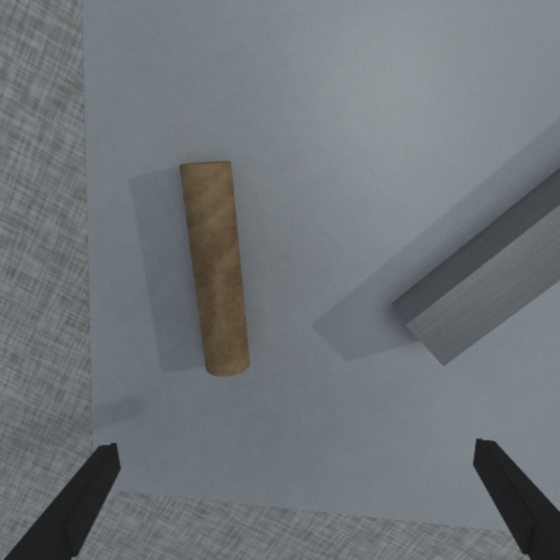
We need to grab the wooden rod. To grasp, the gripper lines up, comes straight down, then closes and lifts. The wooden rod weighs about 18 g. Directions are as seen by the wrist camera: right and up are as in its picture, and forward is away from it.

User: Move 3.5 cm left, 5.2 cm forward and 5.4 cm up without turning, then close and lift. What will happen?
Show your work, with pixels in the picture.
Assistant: Open fingertips: [81, 274] and [331, 268]
Their height above the table: 1.8 cm
Way in: clear.
The fingers overlap it by 0.3 cm from their tips.
They meet a corner or a slope.
That's too steep for friction to hold.
Answer: It slips out of the fingers as they lift.
